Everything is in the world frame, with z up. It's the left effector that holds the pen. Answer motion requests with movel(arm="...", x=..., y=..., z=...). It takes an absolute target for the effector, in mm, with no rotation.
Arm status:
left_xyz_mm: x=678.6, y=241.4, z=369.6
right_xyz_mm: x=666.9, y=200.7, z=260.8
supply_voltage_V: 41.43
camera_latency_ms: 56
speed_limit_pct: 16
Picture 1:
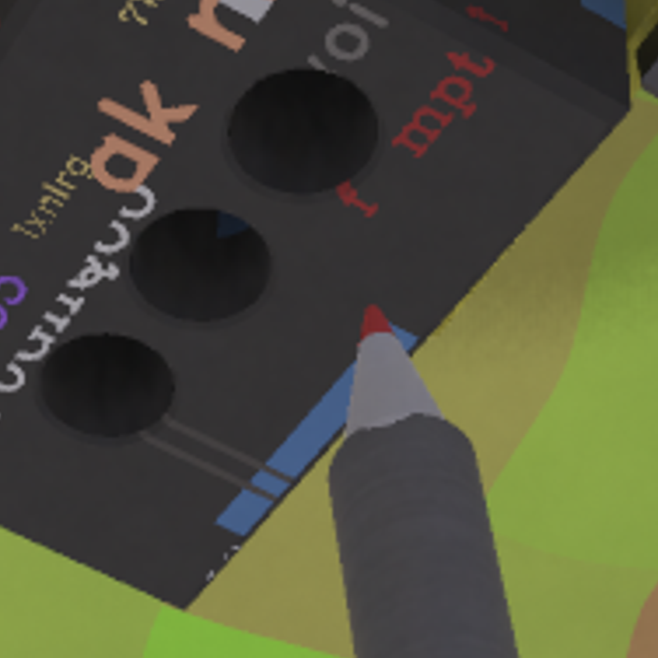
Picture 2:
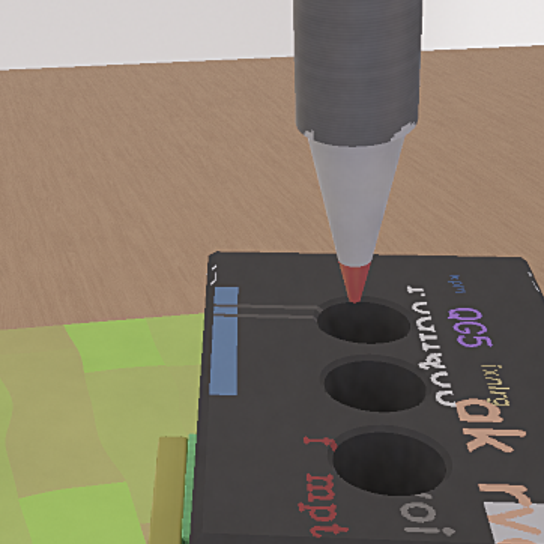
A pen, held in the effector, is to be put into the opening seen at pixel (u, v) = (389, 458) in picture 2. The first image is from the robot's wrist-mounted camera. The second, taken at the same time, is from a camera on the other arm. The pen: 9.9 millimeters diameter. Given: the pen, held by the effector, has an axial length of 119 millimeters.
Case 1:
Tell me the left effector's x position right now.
678.6 mm
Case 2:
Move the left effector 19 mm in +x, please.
movel(arm="left", x=697.6, y=241.4, z=369.6)
